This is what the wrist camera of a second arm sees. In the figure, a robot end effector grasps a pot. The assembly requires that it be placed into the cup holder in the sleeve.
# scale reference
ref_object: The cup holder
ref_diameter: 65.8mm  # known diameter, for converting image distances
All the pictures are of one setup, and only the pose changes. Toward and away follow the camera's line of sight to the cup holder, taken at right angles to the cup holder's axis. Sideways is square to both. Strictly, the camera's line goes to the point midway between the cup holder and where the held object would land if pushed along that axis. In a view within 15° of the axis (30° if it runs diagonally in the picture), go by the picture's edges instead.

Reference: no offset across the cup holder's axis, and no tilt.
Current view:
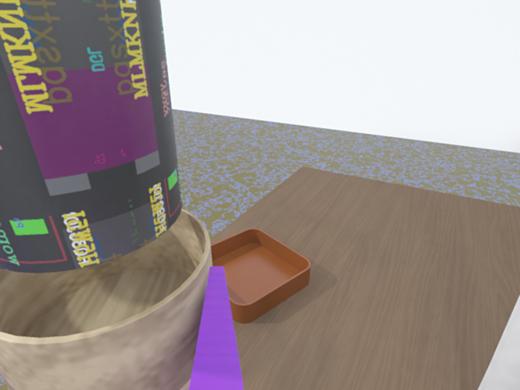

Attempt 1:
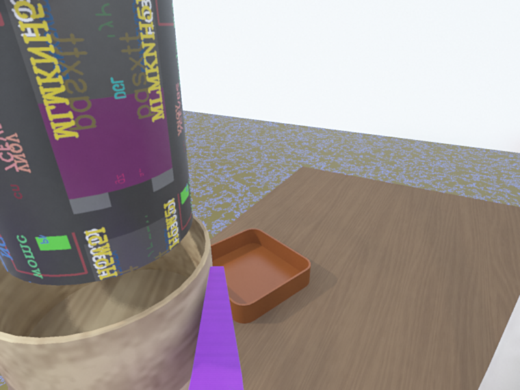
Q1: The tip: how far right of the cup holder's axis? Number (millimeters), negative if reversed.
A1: 3

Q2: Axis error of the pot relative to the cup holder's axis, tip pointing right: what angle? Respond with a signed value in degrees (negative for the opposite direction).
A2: 0

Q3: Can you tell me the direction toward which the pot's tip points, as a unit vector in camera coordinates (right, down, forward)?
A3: [0.00, 0.89, 0.46]
